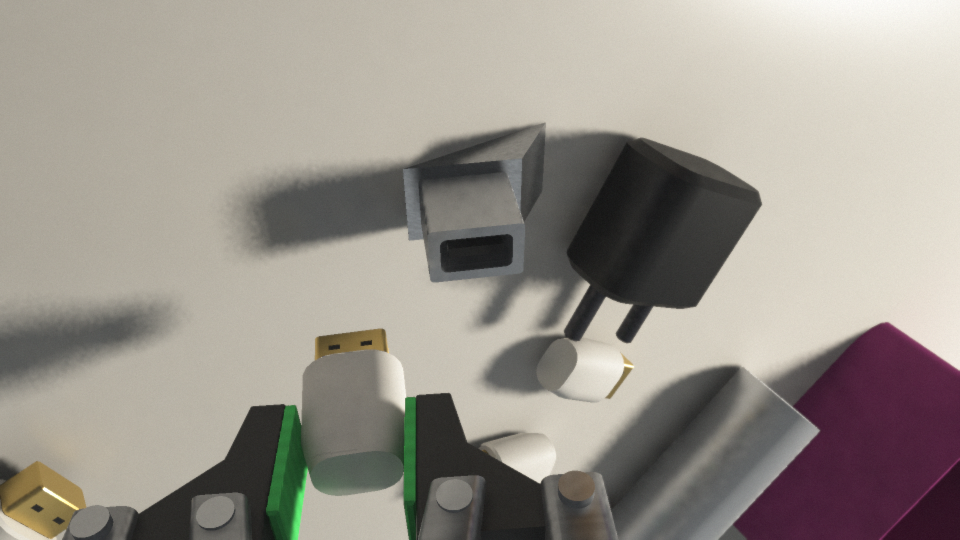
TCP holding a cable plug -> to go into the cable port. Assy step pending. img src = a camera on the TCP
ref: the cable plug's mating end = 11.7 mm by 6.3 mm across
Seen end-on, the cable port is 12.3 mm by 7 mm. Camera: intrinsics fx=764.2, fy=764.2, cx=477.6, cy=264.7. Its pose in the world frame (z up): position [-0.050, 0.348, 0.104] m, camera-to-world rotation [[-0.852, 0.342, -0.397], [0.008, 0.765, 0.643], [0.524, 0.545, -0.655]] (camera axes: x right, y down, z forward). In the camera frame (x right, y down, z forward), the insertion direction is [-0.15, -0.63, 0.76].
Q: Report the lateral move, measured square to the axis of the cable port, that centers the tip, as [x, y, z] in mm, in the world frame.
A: [-20.6, -11.1, 8.6]

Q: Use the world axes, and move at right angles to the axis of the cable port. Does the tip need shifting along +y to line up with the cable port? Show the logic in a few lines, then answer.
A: Move right ≈ 22.7 mm, along [-0.92, -0.04, 0.39]
Move farther from the camera ≈ -10.3 mm, along [-0.04, 1.00, 0.02]
y: 22.7 × -0.04 + -10.3 × 1.0 = -11.2 mm
Final answer: no

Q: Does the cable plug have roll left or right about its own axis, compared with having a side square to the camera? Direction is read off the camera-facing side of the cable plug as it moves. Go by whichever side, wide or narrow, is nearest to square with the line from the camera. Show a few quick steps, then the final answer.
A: Across its tip, its midline runs from x=317, y=349 to x=387, y=340
Square to the camera, that would run from x=316, y=346 to x=387, y=342
So it's rolled about 6° left
Final answer: left

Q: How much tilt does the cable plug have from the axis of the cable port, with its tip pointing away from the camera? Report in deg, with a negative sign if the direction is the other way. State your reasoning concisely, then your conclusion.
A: Tip at x=352, y=344
20 mm back along its center line: x=356, y=441
If it were straight, that would be at x=356, y=441
The difference has a component of 0.0 px closer to the camera
At about 4.26 px/mm, that's 0.0 / 4.26 = 0.0 mm
Its tail end leans asin(0.0 / 20) = 0° that way
Final answer: 0

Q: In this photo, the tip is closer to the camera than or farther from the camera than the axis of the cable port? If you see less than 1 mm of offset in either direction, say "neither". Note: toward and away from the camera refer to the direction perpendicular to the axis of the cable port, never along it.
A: farther

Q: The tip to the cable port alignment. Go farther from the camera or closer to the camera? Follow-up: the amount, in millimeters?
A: closer, 10.3 mm

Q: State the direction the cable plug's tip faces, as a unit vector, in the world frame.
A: [-0.39, 0.00, -0.92]

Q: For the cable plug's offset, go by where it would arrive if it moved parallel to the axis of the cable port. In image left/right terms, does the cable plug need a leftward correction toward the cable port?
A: No

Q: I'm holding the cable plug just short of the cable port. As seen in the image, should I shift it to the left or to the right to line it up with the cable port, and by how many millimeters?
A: To the right, 22.7 mm

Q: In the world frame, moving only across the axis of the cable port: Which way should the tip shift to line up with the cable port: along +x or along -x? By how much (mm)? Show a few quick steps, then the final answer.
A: Move right ≈ 22.7 mm, along [-0.92, -0.04, 0.39]
Move farther from the camera ≈ -10.3 mm, along [-0.04, 1.00, 0.02]
x: 22.7 × -0.92 + -10.3 × -0.04 = -20.5 mm
Final answer: -x, 20.5 mm
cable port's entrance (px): x=476, y=253
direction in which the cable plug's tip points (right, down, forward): [-0.15, -0.63, 0.76]
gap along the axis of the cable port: 6.9 mm
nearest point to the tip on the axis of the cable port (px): x=483, y=280
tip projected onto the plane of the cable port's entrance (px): x=351, y=316
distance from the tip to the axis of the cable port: 24.9 mm
